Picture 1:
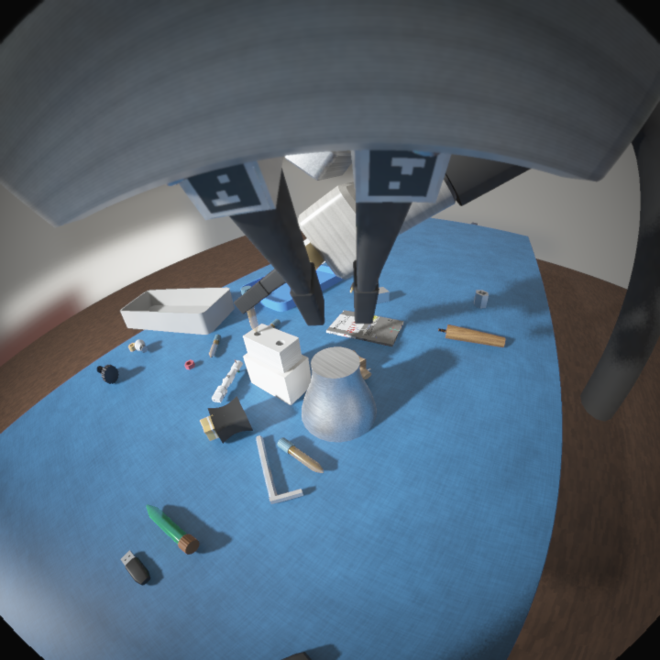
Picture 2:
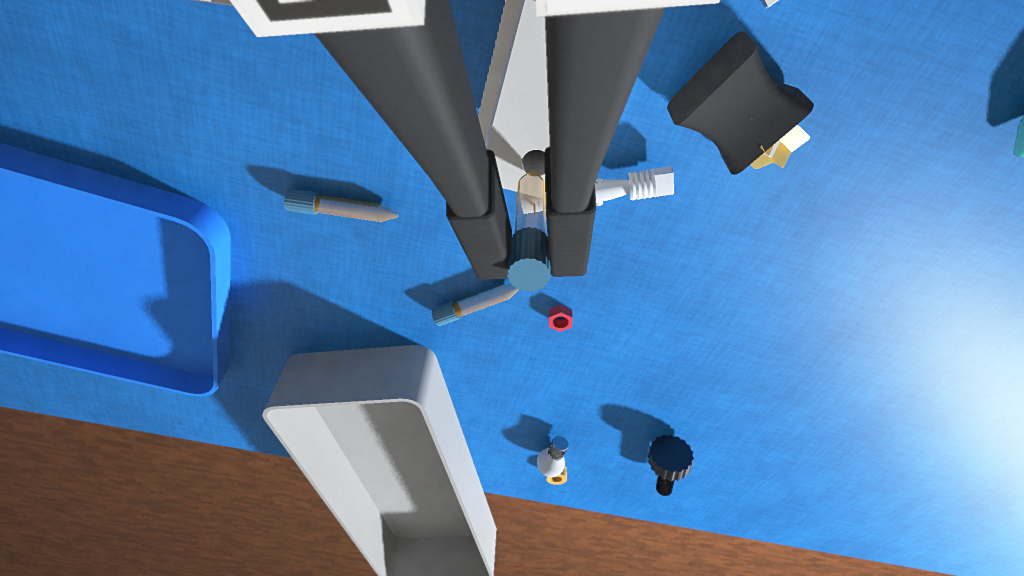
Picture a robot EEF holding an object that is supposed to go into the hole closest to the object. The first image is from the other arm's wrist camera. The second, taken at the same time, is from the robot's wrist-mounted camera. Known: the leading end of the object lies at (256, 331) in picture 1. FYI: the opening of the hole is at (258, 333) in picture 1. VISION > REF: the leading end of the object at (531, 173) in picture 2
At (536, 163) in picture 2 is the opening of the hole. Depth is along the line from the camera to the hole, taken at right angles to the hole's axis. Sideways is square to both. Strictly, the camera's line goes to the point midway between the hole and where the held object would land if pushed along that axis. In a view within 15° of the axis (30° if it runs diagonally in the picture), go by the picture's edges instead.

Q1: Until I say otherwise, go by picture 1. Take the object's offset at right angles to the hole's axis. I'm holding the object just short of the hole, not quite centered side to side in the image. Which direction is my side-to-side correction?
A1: Rightward.

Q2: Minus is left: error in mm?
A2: -1.5 mm

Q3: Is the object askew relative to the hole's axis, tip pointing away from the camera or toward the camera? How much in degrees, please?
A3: 0°

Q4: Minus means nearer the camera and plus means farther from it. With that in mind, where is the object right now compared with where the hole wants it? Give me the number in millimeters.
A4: +3.1 mm

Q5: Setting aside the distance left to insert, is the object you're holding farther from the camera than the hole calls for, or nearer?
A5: Farther

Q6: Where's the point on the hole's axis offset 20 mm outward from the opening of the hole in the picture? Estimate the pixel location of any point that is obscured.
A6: (254, 317)

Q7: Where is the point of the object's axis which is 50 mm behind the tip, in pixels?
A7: (246, 289)

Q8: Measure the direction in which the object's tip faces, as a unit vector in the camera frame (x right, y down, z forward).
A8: [0.07, 0.84, 0.54]

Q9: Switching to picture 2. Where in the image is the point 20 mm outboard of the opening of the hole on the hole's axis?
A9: (535, 196)

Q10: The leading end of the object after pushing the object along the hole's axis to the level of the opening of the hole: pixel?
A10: (531, 172)

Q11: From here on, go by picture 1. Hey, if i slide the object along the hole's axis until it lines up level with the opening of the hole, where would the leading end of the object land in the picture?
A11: (256, 332)
